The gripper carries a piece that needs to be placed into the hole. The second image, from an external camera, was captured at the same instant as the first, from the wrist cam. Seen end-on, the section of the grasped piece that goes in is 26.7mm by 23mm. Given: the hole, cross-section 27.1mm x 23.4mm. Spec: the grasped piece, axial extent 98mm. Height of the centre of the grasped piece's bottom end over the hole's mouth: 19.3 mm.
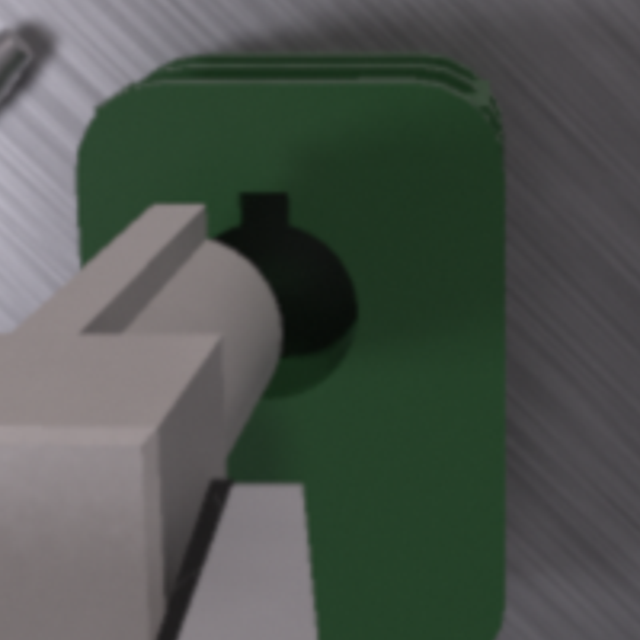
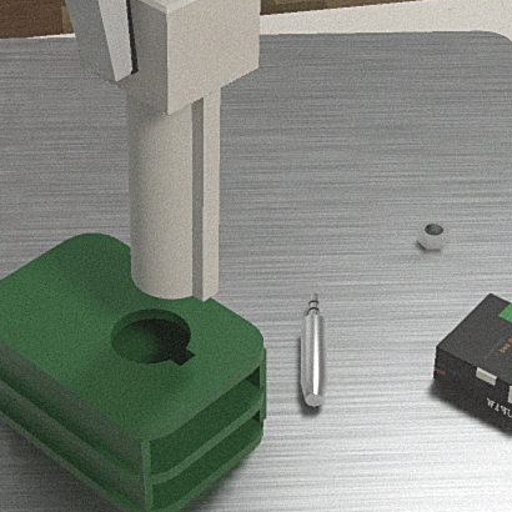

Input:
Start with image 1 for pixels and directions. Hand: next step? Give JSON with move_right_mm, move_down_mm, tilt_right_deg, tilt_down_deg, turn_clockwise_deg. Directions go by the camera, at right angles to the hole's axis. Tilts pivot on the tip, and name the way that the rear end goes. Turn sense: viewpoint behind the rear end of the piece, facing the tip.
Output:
{"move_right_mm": 7.5, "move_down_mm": 2.2, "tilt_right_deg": 2, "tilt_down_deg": 0, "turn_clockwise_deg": 0}
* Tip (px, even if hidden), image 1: (186, 329)
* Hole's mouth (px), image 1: (267, 311)
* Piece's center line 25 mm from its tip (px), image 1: (144, 383)
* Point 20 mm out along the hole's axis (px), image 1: (249, 348)
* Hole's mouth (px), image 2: (150, 335)
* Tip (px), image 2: (172, 276)
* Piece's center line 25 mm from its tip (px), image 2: (171, 205)
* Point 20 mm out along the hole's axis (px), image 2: (147, 283)
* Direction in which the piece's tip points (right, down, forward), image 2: [-0.04, 0.81, 0.59]
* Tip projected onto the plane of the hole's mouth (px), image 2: (174, 326)
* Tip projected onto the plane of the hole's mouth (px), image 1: (207, 294)
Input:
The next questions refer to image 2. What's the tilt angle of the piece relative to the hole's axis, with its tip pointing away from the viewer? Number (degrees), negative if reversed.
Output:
-1
